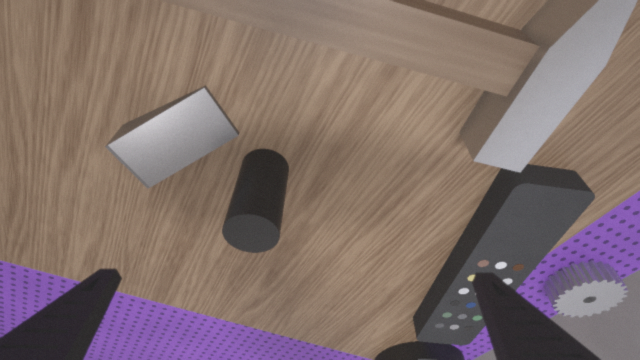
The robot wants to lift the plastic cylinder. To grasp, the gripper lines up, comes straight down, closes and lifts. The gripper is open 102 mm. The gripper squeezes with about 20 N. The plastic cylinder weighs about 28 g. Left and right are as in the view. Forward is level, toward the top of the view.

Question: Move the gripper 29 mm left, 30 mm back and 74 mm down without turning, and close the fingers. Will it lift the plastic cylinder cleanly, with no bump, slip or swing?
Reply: No.

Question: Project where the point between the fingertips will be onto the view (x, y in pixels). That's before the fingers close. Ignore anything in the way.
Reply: (250, 184)

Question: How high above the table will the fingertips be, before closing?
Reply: 32 mm

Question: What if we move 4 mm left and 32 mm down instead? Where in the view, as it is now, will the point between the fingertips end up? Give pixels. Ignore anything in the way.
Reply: (289, 199)

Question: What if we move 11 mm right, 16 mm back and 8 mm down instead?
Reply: (332, 285)
